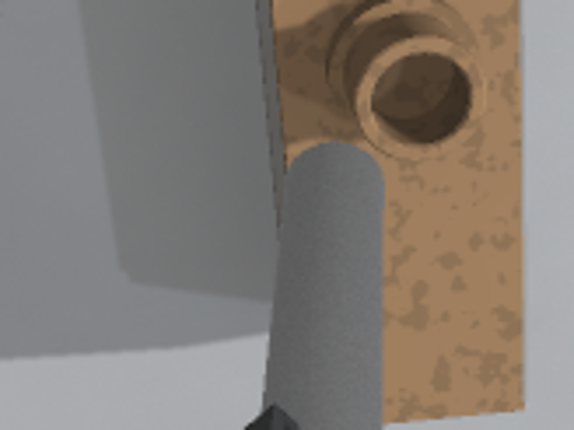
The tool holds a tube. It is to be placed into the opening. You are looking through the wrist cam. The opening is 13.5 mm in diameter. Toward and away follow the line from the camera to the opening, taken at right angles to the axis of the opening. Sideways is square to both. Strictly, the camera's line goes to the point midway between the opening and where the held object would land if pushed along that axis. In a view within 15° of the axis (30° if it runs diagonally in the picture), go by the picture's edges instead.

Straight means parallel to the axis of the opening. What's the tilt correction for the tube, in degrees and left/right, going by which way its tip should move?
13° left
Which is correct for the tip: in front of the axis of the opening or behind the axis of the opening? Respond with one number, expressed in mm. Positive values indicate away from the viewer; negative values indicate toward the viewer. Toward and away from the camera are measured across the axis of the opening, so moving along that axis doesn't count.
1
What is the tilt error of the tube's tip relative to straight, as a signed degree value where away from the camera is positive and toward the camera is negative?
-10°
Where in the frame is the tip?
(334, 182)
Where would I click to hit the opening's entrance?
(420, 101)
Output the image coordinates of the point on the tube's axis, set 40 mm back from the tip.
(322, 401)
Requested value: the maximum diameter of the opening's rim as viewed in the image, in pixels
100 px
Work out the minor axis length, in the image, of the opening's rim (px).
90 px
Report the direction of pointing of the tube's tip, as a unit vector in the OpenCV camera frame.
[0.15, -0.63, 0.77]
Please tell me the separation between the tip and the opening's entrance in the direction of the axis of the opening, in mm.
12 mm
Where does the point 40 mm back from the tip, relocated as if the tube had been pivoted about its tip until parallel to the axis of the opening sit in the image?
(378, 328)
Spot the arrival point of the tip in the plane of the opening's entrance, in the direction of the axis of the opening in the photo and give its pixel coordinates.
(325, 150)
